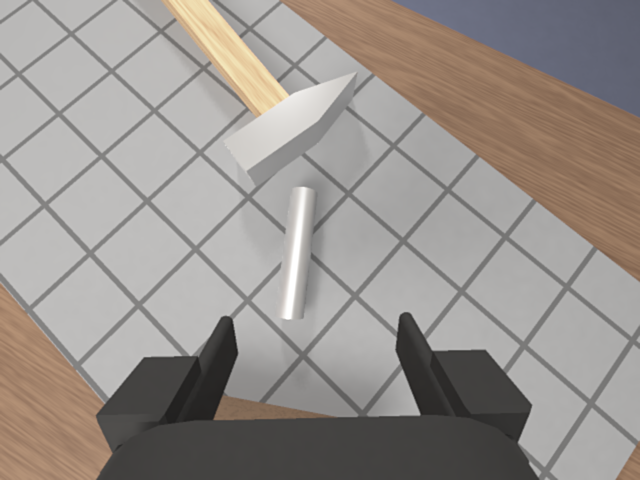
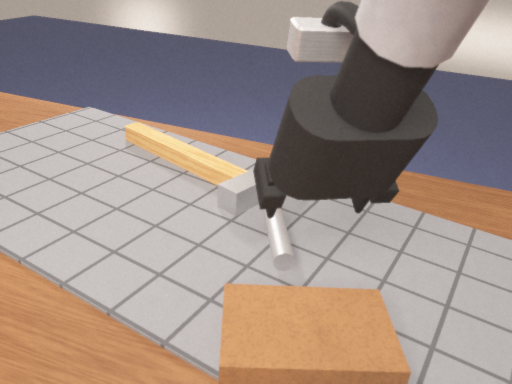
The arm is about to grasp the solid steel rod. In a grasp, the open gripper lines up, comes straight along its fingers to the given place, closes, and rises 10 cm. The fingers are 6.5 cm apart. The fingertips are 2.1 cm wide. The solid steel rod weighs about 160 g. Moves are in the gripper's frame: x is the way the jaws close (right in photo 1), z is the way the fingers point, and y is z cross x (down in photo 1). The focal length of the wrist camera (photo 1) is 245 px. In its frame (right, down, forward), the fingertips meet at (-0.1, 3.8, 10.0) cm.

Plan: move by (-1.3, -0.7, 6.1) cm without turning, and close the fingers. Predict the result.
It's held firmly, and lifts cleanly.
